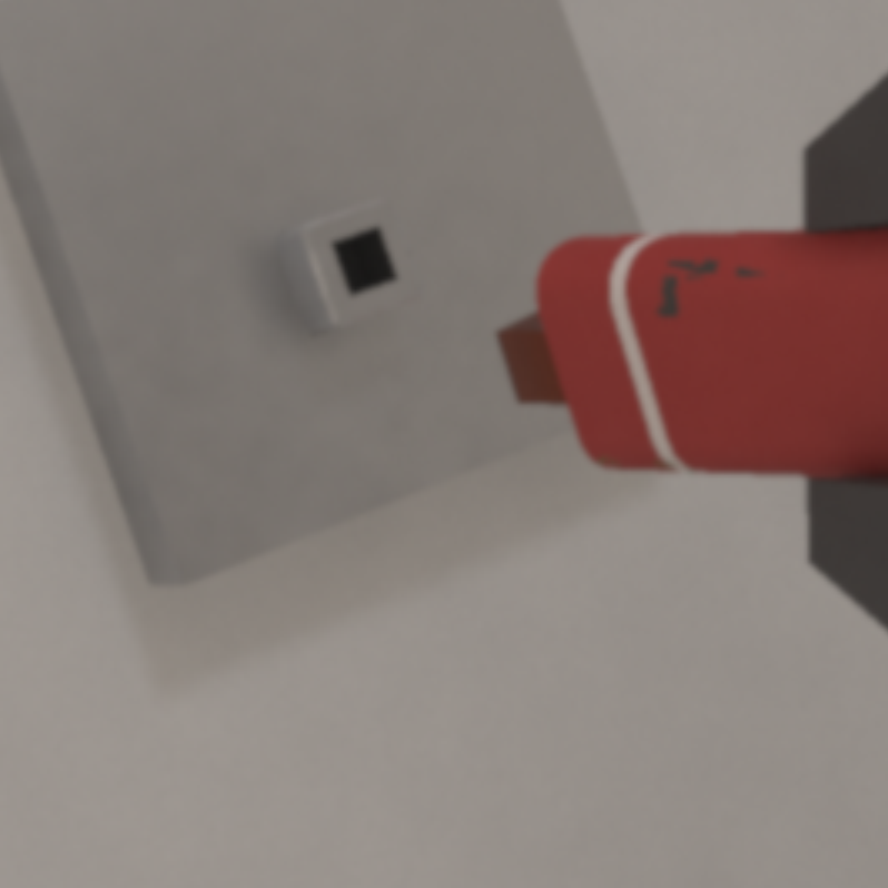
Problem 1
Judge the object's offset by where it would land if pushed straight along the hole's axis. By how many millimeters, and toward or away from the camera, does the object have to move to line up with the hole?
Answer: 16.5 mm away from the camera.
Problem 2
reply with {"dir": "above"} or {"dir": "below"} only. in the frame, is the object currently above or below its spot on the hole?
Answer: {"dir": "below"}
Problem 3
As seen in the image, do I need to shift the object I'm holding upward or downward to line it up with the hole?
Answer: upward
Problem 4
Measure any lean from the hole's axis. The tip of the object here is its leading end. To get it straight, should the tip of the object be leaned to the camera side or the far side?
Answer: Lean it 6° to the far side.
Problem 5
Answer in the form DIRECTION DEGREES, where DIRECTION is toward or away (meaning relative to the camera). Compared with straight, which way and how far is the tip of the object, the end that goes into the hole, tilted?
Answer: toward 6
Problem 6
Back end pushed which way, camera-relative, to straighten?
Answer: Toward the camera.
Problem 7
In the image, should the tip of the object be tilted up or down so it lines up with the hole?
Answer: down
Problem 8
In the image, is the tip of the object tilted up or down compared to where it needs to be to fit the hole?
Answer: up
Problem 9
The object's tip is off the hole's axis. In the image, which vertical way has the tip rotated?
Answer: Up
